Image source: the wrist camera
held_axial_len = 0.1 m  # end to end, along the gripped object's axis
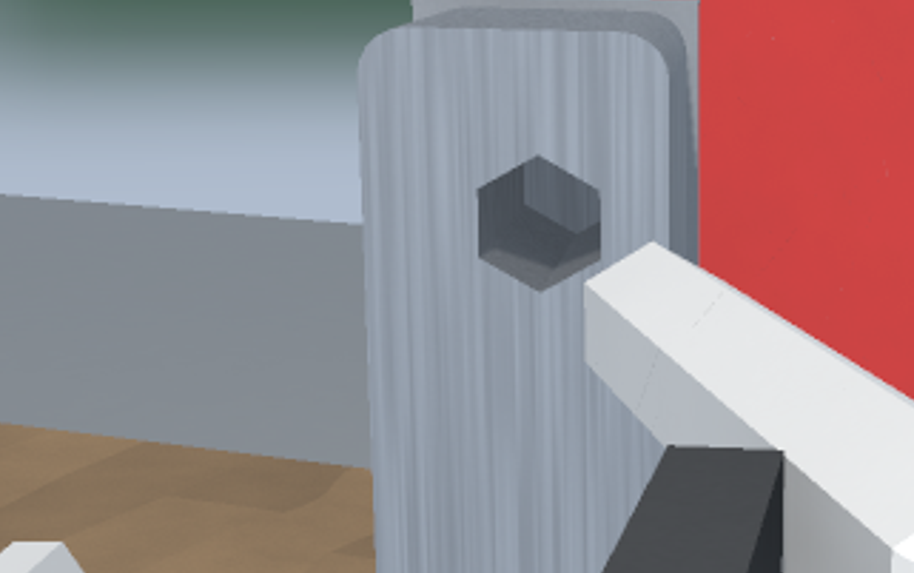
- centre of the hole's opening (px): x=539, y=224
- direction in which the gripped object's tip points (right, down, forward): [-0.33, -0.19, 0.92]
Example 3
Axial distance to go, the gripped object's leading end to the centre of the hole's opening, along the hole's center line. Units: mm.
Can't tell exactly when looking along the axis: roughly 40 to 66 mm. A side view would settle it.
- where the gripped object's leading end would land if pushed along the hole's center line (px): x=672, y=244
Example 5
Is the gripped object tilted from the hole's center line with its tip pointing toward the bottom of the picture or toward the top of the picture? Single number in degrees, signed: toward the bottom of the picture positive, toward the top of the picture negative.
2
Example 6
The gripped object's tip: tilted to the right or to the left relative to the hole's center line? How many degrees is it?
left, 16 degrees
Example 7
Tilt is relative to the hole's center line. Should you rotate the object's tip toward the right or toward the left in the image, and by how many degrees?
Toward the right, 16°
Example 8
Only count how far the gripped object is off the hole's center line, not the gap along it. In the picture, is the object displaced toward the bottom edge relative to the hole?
Yes
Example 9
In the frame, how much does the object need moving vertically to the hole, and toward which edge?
2.9 mm, toward the top edge
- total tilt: 16 degrees
